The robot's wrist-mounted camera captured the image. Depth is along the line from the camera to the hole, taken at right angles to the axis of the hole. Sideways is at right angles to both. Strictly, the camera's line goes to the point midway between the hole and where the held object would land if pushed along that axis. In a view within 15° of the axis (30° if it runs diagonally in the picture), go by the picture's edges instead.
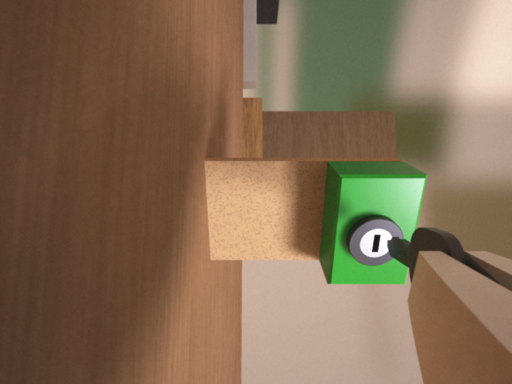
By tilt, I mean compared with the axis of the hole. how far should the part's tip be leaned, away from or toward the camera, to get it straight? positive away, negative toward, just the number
-13°
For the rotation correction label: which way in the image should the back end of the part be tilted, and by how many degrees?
Left, 10°
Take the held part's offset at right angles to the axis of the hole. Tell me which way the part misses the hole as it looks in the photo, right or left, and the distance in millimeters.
Right, 4.7 millimeters
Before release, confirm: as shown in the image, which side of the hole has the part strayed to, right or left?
Right
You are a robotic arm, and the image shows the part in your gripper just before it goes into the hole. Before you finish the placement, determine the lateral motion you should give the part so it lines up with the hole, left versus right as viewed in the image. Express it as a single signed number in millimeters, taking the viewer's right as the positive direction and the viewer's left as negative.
-4.7 mm
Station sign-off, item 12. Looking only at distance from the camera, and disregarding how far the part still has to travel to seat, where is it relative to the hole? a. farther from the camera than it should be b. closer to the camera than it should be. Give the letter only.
b
